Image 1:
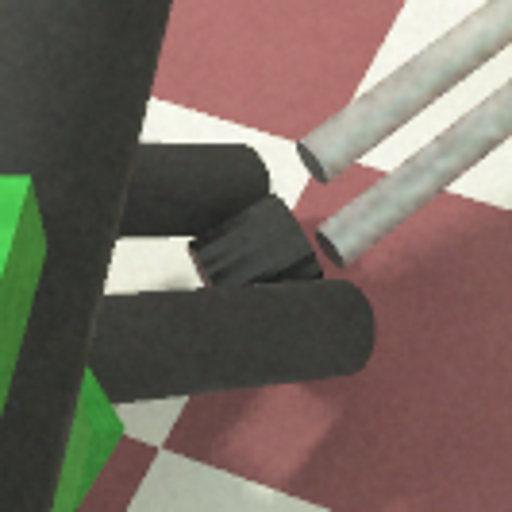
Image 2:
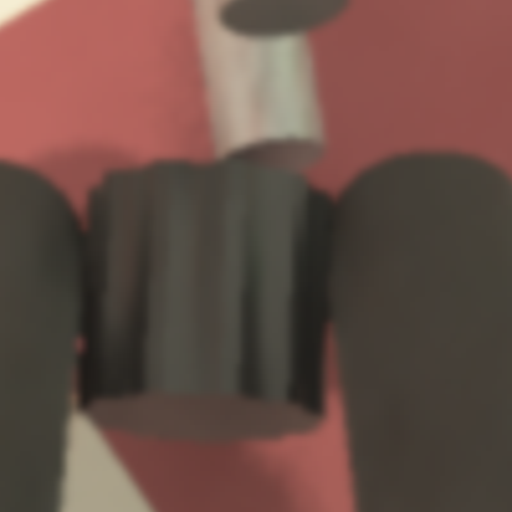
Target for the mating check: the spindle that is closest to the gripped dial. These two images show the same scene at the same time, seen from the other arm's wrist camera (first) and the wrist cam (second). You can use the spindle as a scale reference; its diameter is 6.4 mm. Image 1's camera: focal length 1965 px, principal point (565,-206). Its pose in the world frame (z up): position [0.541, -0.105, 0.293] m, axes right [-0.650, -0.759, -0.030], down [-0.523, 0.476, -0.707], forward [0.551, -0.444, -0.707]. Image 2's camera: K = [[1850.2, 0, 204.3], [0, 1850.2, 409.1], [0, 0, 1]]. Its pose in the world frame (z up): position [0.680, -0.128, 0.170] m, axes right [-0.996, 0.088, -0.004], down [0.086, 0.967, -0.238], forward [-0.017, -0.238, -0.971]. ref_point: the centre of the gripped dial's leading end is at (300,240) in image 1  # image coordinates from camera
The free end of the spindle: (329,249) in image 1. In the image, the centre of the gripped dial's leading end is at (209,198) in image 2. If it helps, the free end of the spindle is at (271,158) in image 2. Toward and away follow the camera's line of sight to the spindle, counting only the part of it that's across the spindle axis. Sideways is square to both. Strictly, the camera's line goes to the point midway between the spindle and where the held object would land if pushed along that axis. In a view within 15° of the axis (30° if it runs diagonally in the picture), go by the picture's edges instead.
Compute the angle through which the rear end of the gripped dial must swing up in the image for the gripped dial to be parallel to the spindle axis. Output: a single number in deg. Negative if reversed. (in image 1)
-7.5
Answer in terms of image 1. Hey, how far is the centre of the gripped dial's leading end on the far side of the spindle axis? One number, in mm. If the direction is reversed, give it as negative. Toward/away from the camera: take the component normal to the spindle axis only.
2.2
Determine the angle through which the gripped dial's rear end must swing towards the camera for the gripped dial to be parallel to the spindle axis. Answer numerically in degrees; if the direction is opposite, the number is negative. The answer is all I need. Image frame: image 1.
6.8
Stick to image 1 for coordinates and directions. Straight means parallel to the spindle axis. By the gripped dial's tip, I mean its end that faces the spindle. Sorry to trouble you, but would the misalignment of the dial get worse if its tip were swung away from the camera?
No
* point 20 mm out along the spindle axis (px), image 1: (206,345)
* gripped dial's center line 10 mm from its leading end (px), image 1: (233,279)
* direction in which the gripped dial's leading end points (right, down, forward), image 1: [0.83, -0.43, 0.35]
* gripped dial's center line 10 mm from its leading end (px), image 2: (202,365)
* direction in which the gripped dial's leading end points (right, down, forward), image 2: [0.04, -0.98, 0.20]
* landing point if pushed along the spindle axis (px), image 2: (205,168)
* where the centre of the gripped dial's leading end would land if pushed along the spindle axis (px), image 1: (311,231)
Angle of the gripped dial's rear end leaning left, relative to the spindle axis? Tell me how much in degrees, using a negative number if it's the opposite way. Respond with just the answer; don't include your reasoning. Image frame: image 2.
10.0
